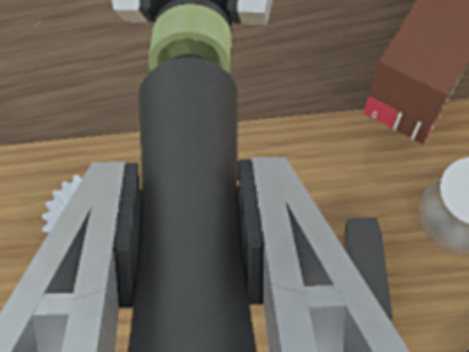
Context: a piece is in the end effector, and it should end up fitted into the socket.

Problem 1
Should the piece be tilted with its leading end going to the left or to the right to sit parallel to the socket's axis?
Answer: right
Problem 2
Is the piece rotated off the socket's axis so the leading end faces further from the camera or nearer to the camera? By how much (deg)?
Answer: further, 6 degrees
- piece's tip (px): [187, 75]
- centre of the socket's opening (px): [189, 64]
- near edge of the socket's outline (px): [191, 40]
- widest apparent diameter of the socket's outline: 61 px
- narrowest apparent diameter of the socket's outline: 47 px
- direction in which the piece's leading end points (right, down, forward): [-0.01, -0.58, 0.81]
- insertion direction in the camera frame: [0.06, -0.66, 0.75]
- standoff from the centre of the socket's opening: 2.7 mm
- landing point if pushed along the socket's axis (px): [189, 64]
